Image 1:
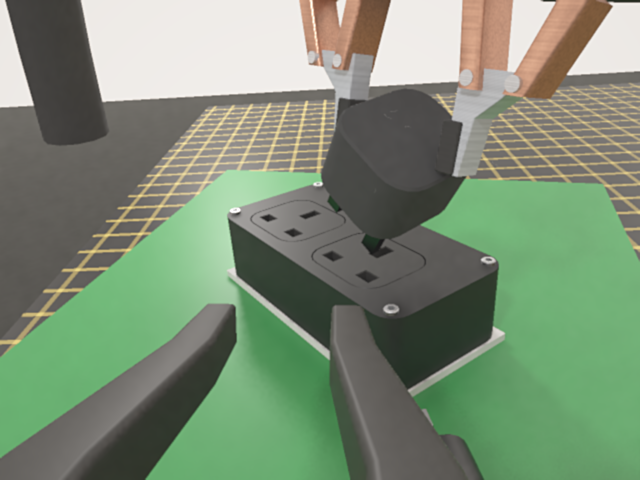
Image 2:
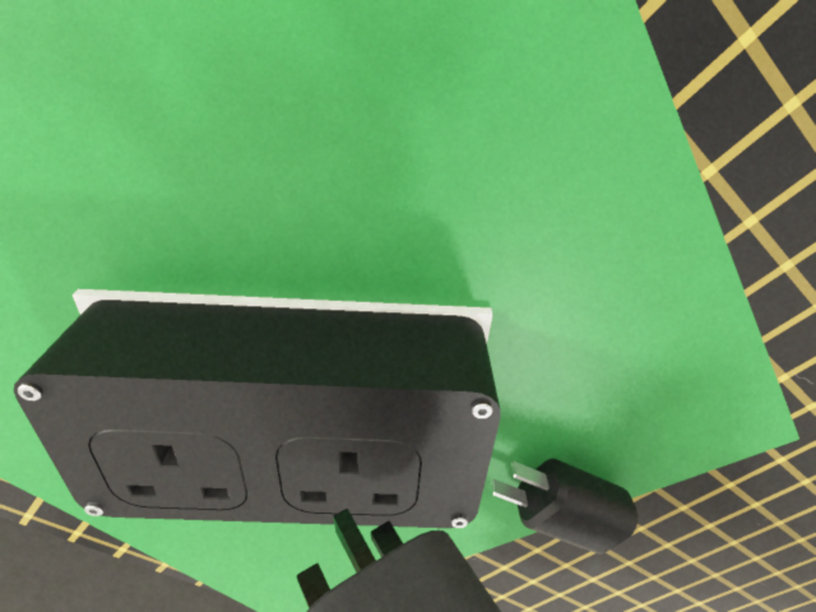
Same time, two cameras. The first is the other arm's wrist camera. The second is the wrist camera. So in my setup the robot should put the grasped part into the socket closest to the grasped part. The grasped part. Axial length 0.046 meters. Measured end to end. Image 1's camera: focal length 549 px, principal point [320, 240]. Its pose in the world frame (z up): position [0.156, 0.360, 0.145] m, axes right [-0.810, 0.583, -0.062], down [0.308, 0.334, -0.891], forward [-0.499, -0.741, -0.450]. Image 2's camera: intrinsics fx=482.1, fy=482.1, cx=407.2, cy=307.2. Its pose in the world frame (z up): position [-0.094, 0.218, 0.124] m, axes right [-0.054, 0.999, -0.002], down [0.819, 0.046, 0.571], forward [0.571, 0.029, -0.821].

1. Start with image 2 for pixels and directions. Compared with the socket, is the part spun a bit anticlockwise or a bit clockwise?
anticlockwise
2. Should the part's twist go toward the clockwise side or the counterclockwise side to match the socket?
clockwise
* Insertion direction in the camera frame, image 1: [0.06, 0.89, 0.45]
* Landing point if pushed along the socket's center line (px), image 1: [371, 256]
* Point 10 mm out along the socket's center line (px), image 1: [366, 236]
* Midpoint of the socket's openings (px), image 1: [367, 258]
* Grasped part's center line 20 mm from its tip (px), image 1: [386, 185]
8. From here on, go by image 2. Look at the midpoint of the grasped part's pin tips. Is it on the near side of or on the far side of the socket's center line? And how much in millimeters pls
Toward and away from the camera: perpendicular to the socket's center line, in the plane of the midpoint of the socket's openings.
2 mm to the near side
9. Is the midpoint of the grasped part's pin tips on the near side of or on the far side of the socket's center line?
Near side
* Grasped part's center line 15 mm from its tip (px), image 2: [369, 585]
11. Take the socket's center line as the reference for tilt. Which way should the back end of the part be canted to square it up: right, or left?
It should be canted left.
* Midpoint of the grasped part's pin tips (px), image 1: [370, 217]
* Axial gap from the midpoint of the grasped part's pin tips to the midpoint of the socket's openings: 18 mm
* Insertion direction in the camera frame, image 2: [0.00, -0.57, 0.82]
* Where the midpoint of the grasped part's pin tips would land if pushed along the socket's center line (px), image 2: [349, 475]
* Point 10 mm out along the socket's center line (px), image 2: [345, 510]
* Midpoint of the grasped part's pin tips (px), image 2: [342, 532]
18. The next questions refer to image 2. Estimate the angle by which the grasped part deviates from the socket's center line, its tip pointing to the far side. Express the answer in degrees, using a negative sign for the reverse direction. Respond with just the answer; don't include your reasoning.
-1
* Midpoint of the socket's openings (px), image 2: [349, 479]
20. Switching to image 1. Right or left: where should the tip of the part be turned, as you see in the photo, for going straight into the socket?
right
